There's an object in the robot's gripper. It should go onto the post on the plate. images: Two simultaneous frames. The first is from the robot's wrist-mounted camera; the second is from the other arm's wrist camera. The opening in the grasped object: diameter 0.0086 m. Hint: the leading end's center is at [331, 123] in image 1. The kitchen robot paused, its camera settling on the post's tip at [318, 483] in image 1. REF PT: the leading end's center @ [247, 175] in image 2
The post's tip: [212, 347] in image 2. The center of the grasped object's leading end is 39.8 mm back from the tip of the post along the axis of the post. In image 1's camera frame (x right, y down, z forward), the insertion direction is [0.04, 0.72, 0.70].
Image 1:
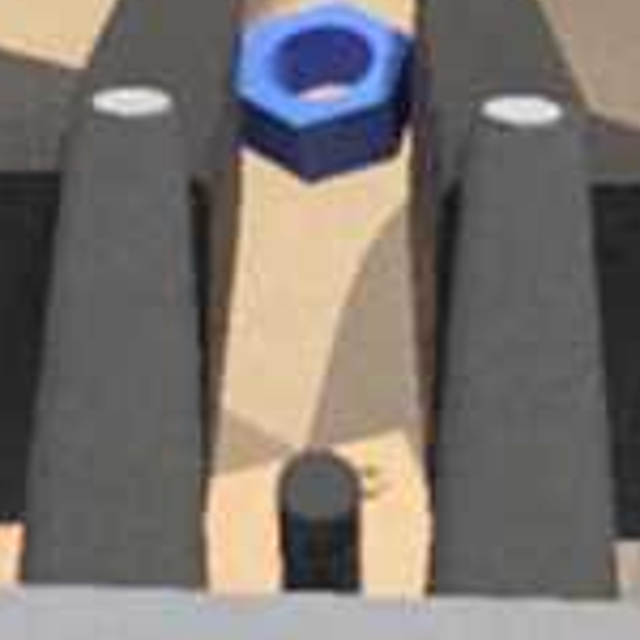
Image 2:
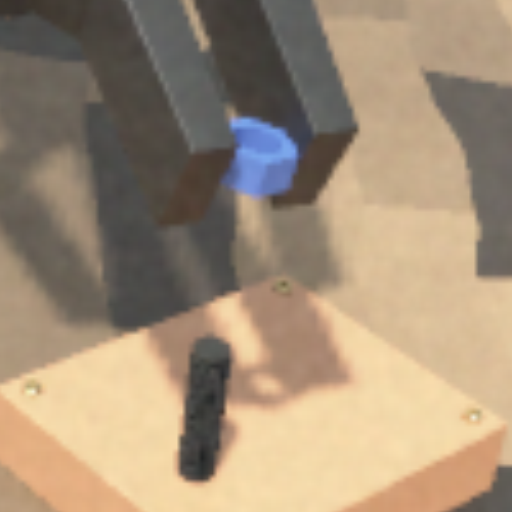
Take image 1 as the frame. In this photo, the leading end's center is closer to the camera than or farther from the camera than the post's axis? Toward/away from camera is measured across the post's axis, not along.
Farther
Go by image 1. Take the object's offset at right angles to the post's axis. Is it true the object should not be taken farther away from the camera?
Yes
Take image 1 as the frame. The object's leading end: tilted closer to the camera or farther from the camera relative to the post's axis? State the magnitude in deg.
4° closer
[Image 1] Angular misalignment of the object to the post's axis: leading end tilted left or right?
Right
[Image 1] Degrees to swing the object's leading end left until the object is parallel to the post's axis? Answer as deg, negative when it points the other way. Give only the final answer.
6
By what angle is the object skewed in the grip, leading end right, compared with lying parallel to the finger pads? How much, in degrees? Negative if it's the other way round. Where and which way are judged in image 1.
8
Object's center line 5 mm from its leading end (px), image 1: [323, 77]
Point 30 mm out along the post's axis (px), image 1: [311, 267]
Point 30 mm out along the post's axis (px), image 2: [231, 205]
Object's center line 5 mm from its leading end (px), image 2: [254, 149]
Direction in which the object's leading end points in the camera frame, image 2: [-0.24, 0.76, 0.60]
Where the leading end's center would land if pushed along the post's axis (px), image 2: [219, 368]
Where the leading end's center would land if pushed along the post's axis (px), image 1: [337, 422]
